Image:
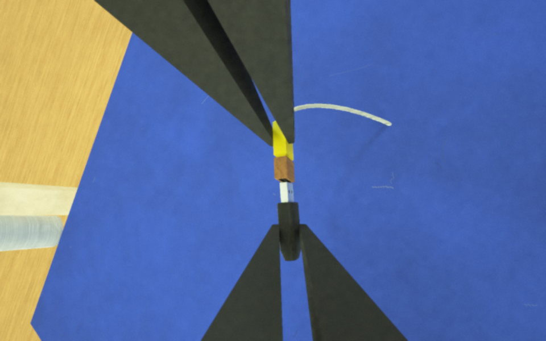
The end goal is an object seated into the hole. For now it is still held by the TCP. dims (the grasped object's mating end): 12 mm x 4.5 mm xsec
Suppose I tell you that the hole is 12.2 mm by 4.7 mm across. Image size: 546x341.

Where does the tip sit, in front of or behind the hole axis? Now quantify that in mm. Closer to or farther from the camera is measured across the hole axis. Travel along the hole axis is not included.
Hard to tell from this view: somewhere between 0 mm and 12 mm behind. I'd look again from closer, or from another side.
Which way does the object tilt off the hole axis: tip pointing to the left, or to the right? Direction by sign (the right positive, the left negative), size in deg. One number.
-2
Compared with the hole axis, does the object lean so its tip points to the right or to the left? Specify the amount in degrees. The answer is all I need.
Left, 2°
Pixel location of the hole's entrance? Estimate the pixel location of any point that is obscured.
x=285, y=180
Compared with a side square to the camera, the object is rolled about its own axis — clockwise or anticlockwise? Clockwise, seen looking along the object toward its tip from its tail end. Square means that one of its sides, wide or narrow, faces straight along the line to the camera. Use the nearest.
Anticlockwise
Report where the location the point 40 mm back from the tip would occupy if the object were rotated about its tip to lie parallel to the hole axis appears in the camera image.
x=289, y=251
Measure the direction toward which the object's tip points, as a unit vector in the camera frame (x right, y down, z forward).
[-0.07, -0.99, 0.15]
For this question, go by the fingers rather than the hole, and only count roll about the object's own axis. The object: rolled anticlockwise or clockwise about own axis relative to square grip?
Anticlockwise
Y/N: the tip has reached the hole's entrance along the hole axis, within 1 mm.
Yes
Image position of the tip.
x=286, y=182
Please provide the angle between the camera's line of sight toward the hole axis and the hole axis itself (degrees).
78°
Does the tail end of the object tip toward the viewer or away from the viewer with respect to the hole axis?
Away
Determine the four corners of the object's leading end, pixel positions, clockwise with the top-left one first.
x=279, y=182, x=286, y=181, x=292, y=183, x=285, y=184
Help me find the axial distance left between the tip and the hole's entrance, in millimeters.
1 mm
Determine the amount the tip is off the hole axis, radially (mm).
3 mm
